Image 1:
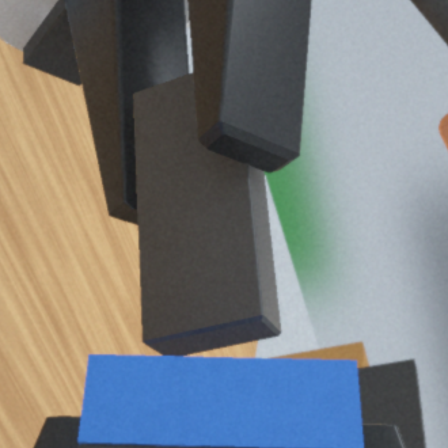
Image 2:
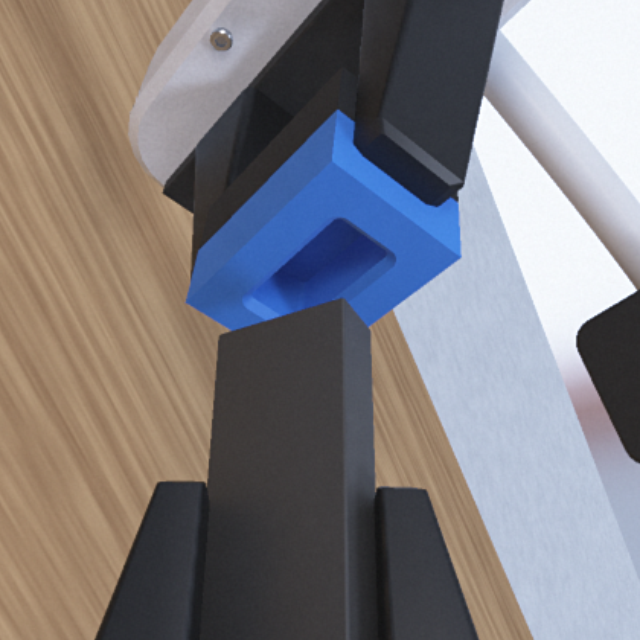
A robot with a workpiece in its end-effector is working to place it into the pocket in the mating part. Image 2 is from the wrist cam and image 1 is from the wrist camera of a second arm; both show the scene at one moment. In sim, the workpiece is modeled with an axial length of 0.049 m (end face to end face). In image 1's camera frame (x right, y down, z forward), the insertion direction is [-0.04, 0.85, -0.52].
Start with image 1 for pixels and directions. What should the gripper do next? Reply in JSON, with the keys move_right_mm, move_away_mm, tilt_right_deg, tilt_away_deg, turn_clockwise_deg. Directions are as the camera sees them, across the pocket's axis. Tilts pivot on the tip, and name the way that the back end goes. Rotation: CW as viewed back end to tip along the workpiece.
{"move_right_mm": 1.6, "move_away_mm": -1.9, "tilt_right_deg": 5, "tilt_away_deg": 10, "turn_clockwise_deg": -23}
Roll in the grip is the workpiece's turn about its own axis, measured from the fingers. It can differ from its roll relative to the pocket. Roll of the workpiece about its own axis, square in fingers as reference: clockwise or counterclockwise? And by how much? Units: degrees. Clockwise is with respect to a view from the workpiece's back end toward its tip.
Counterclockwise, 29°
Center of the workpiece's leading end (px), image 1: [212, 340]
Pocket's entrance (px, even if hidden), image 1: [220, 397]
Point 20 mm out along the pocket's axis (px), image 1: [223, 286]
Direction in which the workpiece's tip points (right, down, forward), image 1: [0.06, 0.93, -0.37]
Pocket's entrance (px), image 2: [316, 281]
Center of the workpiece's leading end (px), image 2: [293, 330]
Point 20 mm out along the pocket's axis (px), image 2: [305, 378]
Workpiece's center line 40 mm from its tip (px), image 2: [287, 600]
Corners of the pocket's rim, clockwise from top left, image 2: [248, 301], [337, 222], [389, 259], [298, 332]
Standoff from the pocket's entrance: 10.8 mm
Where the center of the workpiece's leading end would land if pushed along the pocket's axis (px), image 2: [300, 280]
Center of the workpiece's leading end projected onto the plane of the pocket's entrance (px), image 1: [210, 402]
